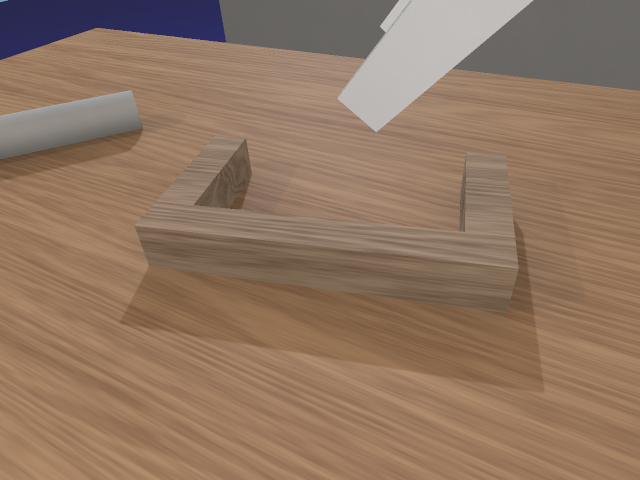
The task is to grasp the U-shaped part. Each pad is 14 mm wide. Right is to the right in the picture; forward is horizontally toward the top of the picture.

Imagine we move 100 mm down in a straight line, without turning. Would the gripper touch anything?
Yes.
